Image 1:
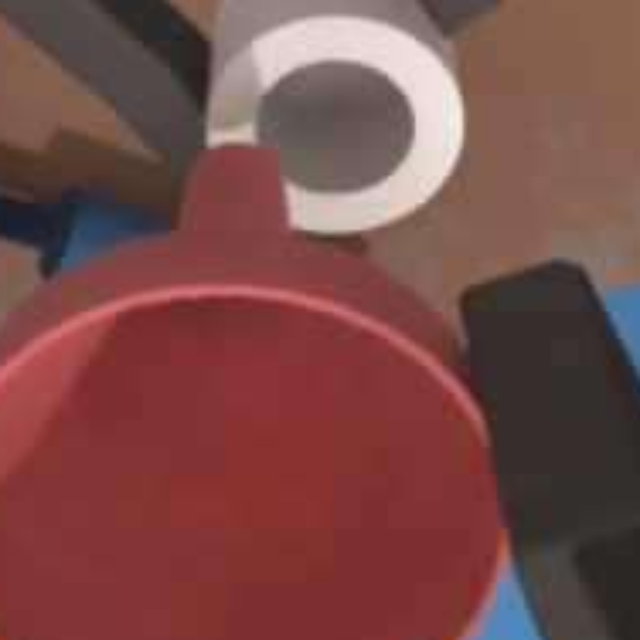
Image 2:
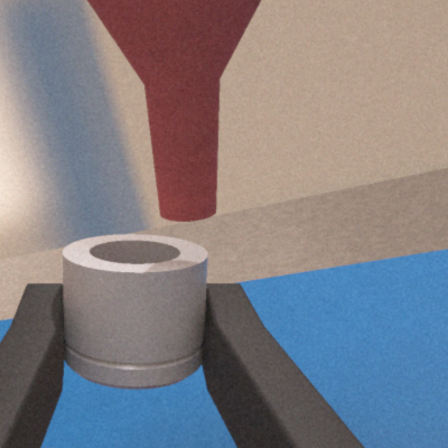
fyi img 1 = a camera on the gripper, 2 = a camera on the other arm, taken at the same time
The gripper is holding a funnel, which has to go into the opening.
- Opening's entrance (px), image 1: [334, 129]
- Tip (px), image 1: [236, 184]
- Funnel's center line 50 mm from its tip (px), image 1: [228, 420]
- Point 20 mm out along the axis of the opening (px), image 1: [337, 220]
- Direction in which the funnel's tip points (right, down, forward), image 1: [-0.01, -0.42, 0.91]
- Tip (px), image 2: [187, 212]
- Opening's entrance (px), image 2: [134, 251]
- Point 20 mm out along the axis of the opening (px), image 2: [136, 162]
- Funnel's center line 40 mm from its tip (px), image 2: [178, 12]
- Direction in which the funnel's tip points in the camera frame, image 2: [0.10, 0.92, 0.37]
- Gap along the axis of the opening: 10.1 mm
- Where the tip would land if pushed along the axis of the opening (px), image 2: [186, 258]
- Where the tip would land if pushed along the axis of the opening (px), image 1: [239, 140]
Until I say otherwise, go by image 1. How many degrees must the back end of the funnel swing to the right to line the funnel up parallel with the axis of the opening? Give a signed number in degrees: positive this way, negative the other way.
-1
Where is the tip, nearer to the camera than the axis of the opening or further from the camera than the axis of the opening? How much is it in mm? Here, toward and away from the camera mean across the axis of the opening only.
Further, 2.0 mm
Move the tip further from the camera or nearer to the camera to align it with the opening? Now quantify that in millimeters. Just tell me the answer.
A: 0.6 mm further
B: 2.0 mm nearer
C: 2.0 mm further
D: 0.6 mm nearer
B
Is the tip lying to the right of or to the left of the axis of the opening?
Left
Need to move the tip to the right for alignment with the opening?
Yes
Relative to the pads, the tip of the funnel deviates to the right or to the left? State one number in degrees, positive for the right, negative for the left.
0
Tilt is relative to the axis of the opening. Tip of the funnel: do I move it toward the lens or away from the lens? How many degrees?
Toward the lens, 8°
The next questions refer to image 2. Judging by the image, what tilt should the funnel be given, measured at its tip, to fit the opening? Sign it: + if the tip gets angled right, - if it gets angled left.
-5°
